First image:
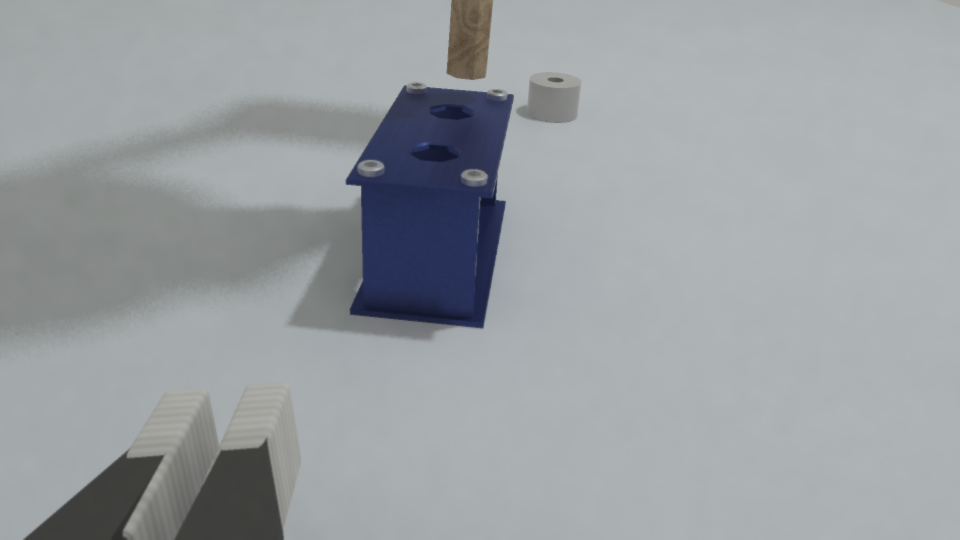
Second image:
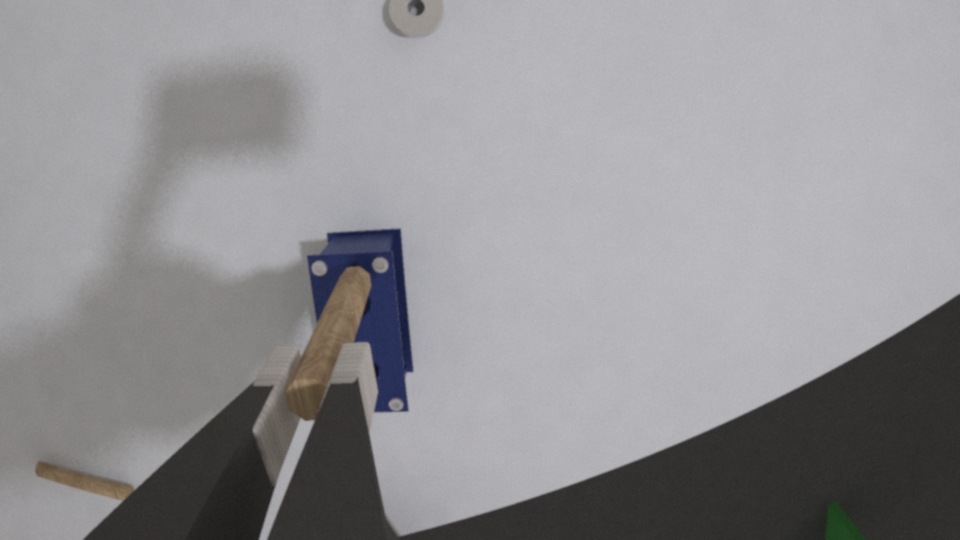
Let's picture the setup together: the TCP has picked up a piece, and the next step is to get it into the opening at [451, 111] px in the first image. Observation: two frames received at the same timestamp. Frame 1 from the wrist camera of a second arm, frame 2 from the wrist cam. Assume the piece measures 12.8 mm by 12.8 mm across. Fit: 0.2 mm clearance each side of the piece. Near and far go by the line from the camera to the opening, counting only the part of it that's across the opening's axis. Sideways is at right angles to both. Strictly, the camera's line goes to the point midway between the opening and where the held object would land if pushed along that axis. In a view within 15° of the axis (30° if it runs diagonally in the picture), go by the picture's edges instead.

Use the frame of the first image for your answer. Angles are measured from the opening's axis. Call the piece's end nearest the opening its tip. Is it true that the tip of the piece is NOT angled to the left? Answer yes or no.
no
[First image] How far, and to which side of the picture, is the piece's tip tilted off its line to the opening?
1.9° to the left
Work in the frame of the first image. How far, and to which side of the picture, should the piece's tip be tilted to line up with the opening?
1.9° to the right
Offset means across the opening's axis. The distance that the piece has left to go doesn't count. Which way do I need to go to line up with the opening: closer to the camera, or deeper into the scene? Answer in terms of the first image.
Closer to the camera.
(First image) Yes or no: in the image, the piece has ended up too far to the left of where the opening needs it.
No
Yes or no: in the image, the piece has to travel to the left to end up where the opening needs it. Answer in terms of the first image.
Yes
